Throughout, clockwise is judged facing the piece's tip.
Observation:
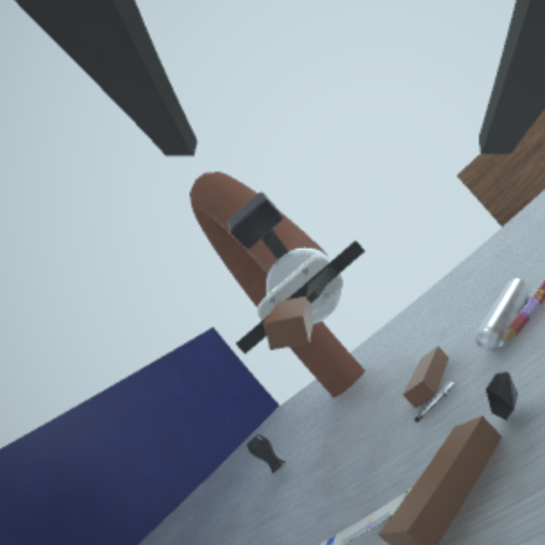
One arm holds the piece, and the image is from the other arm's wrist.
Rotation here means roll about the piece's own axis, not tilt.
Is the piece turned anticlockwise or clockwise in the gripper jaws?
clockwise
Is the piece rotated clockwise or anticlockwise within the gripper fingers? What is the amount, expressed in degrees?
clockwise, 29°
